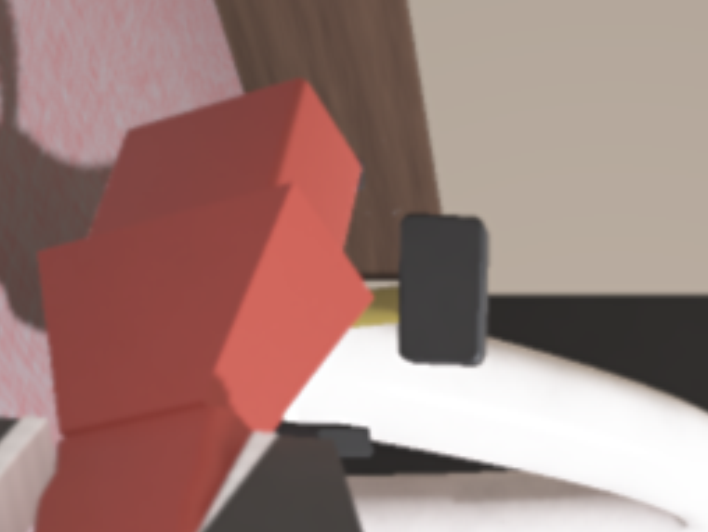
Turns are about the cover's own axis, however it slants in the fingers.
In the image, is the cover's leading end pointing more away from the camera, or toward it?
Away
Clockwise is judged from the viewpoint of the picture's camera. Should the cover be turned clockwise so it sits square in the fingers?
Yes
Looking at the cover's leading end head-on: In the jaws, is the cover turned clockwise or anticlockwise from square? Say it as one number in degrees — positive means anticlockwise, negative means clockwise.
-23
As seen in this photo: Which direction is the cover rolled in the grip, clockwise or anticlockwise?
Anticlockwise
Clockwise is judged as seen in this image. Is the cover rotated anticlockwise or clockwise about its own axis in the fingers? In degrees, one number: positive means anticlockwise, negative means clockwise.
23
